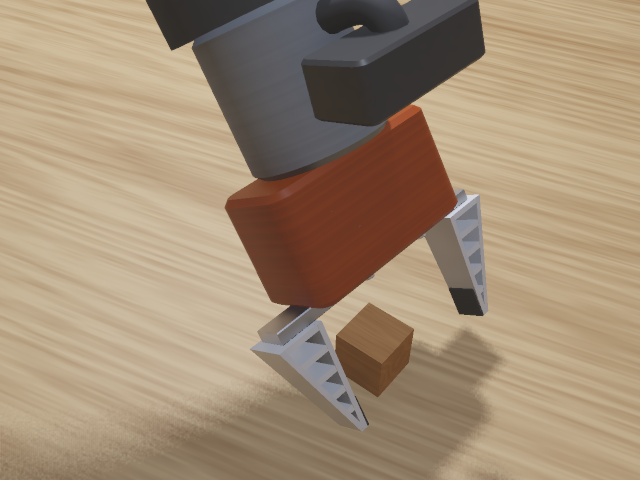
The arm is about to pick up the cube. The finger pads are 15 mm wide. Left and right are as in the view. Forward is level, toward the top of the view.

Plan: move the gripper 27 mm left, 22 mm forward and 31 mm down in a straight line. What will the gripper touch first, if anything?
The table
